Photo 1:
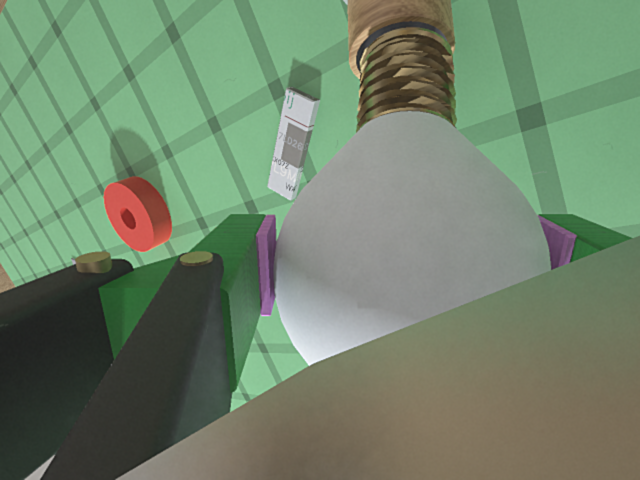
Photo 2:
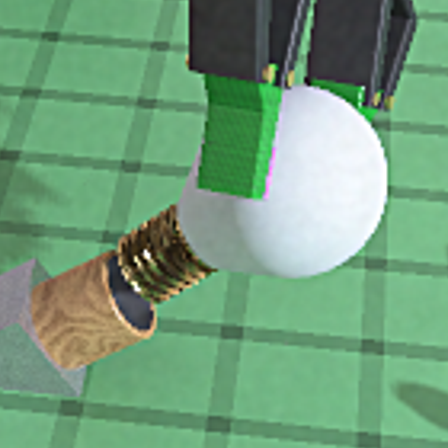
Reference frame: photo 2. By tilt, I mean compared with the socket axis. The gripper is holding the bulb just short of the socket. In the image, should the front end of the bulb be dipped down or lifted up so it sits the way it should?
up

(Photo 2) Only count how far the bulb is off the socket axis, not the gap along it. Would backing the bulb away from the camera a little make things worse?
Yes

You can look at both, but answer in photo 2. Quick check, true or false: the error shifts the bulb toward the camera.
False

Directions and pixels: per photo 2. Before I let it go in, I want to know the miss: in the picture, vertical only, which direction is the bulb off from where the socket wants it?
Up

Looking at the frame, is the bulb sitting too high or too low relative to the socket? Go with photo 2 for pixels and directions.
Too high

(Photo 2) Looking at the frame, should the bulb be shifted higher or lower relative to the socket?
Lower

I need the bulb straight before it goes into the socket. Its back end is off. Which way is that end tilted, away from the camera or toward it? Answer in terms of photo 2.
Toward the camera.

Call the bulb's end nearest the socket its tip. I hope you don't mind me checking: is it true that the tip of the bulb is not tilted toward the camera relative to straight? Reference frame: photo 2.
Yes
